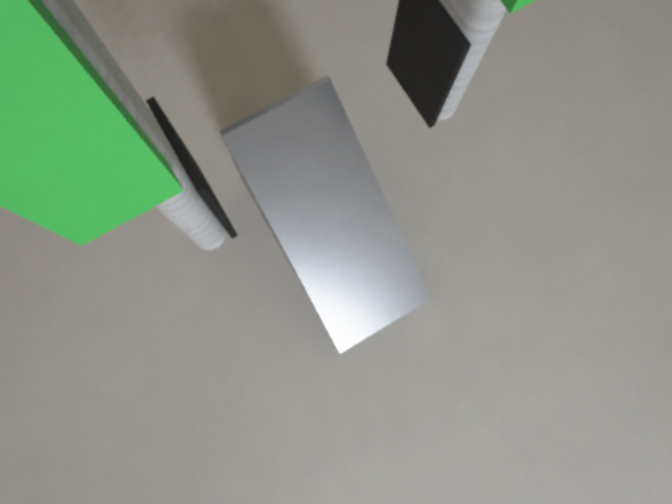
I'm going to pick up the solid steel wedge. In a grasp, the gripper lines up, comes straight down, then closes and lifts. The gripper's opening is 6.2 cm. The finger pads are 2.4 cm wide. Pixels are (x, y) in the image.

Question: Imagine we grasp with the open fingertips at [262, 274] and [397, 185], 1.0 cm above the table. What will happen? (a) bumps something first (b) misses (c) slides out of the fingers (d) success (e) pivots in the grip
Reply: d
